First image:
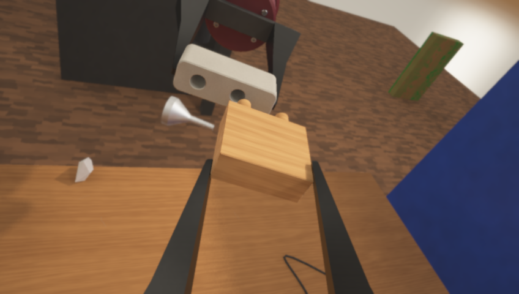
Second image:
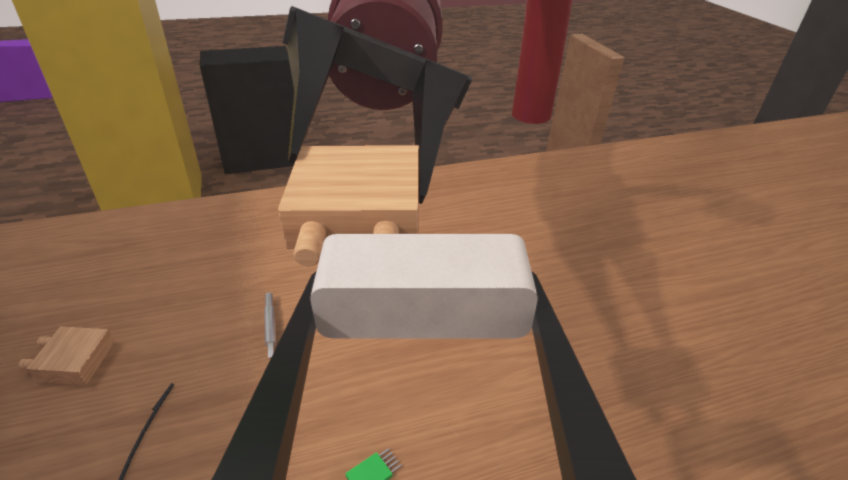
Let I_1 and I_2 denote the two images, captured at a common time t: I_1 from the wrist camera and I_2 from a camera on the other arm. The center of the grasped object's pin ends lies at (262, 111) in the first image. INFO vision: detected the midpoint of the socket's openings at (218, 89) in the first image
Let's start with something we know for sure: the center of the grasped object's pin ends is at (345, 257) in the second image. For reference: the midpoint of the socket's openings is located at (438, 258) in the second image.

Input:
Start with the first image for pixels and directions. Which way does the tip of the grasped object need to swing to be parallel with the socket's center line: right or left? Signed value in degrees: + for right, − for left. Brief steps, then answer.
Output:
Tip at (262, 111)
50 mm back along its center line: (261, 177)
If it were straight, that would be at (261, 176)
The difference has a component of 0.4 px right
At about 2.34 px/mm, that's 0.4 / 2.34 = 0.2 mm
Its back end leans asin(0.2 / 50) = 0° that way
Answer: 0
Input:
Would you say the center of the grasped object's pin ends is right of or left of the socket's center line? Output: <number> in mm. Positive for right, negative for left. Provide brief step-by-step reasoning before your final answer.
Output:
Tip at (262, 111), socket at (218, 89)
Gap along the axis ≈ 2.7 mm
Pushed straight in, it lands at (262, 108)
Its miss has a component of 46.9 px right
Scale that way ≈ 1.85 px/mm
Offset = 46.9 / 1.85 = 25.4 mm
Answer: 25.4
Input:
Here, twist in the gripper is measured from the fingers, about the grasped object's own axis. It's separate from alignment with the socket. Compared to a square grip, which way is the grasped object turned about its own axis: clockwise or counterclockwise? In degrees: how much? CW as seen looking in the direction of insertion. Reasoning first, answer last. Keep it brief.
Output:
Across its tip, its midline runs from (237, 102) to (287, 119)
Square in the fingers, that would run from (235, 110) to (289, 111)
So it's rolled about 22° clockwise
Answer: Clockwise, 22 degrees
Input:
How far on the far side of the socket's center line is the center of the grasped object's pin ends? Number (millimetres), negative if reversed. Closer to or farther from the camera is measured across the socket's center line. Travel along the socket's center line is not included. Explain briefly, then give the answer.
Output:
The first image: tip at (262, 111), socket at (218, 89)
The second image: tip at (345, 257), socket at (438, 258)
Let g be the gap along the axis, d the offset away from the first image's camera, and s the offset to the right in the first image
s ≈ 25.3 mm
In the first image it looks 5.1 mm out along the axis: 0.51 g + 0.85 d - 0.12 s = 5.1
In the second image it looks 1.2 mm out along the axis: 0.66 g - 0.72 d + 0.21 s = 1.2
Solving: g = 2.5 mm, d = 8.0 mm
Answer: 8.0
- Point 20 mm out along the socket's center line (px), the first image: (213, 110)
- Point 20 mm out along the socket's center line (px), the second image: (437, 215)
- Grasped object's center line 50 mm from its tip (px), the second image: (361, 166)
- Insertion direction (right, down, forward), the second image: [0.00, 0.63, -0.78]
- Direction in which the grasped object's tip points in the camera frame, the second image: [0.00, 0.63, -0.78]
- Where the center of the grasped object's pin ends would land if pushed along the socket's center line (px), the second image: (344, 263)
